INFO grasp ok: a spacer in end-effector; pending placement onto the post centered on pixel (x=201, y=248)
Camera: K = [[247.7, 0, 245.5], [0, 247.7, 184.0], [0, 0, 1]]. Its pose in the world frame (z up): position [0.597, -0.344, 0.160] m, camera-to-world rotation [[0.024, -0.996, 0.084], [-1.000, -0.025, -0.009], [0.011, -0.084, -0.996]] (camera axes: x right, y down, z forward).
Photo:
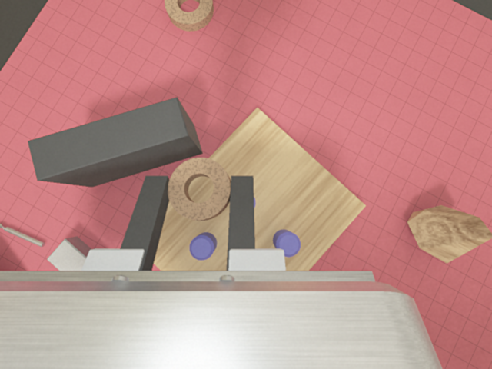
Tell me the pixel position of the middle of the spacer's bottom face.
x=202, y=190

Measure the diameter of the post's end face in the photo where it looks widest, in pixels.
20 px

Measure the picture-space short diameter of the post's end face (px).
19 px

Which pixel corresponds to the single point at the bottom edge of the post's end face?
x=201, y=258

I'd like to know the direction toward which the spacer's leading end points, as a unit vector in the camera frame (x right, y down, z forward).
[0.08, 0.18, 0.98]

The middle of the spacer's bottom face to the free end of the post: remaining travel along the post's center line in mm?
Can't tell exactly from nearly end-on: roughly 0 to 9 mm. A side view would help.

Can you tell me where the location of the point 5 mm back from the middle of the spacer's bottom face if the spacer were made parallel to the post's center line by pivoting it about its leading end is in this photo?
x=200, y=189

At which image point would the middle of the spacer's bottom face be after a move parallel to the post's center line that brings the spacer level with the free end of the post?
x=204, y=191

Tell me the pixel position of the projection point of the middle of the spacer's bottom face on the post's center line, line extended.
x=198, y=250

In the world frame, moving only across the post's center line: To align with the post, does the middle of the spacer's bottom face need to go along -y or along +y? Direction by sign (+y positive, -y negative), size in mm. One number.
1

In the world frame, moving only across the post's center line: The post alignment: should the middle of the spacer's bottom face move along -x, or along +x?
-x

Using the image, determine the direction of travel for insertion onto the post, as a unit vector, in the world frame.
[0.00, 0.00, -1.00]

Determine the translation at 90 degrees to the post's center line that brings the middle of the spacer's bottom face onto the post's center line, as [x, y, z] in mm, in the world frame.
[-31.0, 0.6, 0.0]

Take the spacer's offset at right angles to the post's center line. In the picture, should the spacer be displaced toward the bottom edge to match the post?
Yes

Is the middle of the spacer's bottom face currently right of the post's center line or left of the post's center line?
right

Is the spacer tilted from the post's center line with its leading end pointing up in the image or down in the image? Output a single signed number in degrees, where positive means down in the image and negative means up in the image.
5

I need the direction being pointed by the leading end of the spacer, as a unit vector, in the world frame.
[-0.09, -0.09, -0.99]

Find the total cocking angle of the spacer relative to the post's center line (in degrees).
8°
